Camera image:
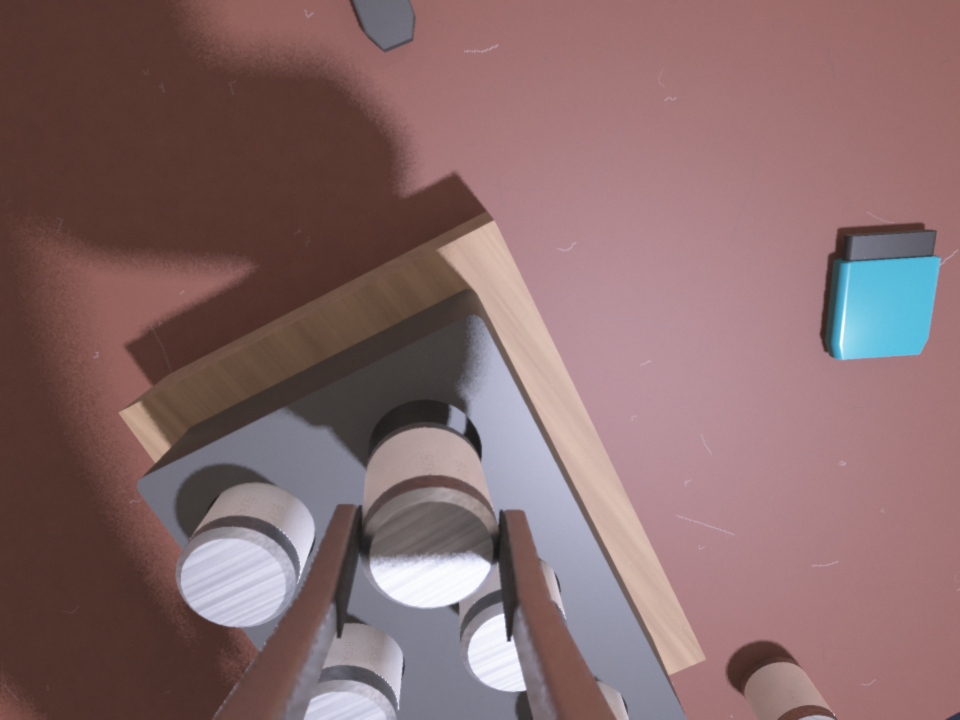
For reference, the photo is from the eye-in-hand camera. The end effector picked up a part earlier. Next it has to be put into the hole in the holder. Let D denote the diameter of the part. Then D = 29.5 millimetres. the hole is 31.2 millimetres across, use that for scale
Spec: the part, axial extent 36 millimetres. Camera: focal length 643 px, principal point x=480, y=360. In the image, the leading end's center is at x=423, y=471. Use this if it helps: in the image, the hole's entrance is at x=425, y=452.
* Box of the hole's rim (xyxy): [368, 399, 482, 503]
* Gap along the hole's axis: 10.0 mm
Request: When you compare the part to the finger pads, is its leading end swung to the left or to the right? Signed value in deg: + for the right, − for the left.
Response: -5
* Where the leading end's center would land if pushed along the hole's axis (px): x=425, y=454
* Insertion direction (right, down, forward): [-0.05, -0.30, 0.95]
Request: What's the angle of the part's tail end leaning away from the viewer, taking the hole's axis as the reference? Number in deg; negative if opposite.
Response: 1
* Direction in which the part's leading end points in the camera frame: [-0.13, -0.32, 0.94]
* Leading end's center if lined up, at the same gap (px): x=424, y=469
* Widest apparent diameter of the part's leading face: 99 px
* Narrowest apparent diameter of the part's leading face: 87 px
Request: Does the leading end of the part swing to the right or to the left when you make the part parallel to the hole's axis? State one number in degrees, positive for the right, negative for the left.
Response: 5
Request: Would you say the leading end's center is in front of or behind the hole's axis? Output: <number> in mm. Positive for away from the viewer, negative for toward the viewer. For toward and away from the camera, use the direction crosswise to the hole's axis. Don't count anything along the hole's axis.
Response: 0.5
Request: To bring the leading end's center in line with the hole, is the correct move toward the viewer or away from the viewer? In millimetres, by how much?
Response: 0.5 mm toward
